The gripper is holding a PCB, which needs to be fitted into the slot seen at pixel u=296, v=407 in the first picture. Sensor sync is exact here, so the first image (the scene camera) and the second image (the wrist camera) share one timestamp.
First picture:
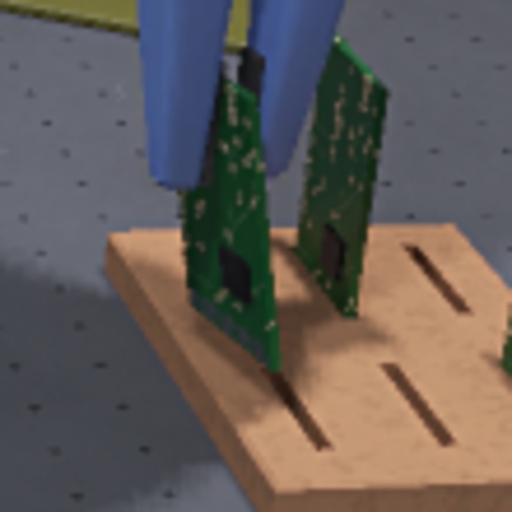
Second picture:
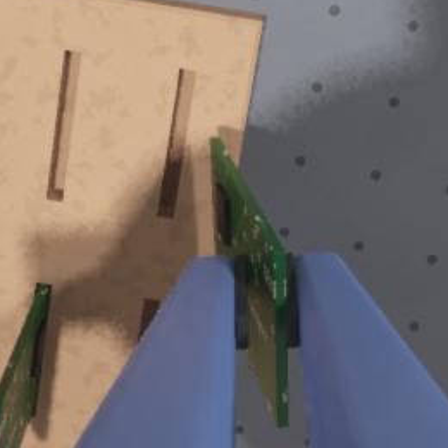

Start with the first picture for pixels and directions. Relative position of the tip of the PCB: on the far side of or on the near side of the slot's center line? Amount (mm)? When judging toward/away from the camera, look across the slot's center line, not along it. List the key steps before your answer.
The first picture: tip at [234, 337], slot at [296, 407]
The second picture: tip at [217, 209], slot at [176, 145]
Let g be the gap along the axis, d the offset away from the first picture's camera, and s the offset to the right in the first picture
s ≈ -10.5 mm
In the first picture it looks 9.1 mm out along the axis: 0.9 g + 0.45 d = 9.1
In the second picture it looks 9.3 mm out along the axis: 0.31 g + 0.89 d - 0.33 s = 9.3
Solving: g = 8.3 mm, d = 3.7 mm
Final answer: far side, 3.7 mm

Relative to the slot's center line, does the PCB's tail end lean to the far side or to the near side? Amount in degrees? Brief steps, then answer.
If it were straight, the PCB would be seen about 65° from end-on
It's seen about 61° from end-on
Its tail end leans 65 - 61 = 4° to the near side, so its tip points to the far side
Final answer: near side, 4°

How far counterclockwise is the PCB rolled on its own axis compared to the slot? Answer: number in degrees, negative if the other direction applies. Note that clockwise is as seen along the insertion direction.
11
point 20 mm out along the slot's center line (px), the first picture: [313, 287]
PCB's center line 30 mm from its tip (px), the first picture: [218, 160]
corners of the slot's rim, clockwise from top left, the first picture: [258, 366], [276, 366], [335, 449], [316, 450]
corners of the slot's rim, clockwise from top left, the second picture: [179, 68], [196, 70], [173, 219], [156, 216]
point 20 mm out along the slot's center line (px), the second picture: [169, 184]
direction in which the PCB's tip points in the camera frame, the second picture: [-0.22, -0.31, 0.93]
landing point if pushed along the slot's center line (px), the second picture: [218, 192]
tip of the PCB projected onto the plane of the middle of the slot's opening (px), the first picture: [228, 386]

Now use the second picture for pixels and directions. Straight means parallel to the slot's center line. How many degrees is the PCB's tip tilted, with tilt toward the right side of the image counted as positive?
-12°

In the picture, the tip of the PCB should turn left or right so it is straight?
right
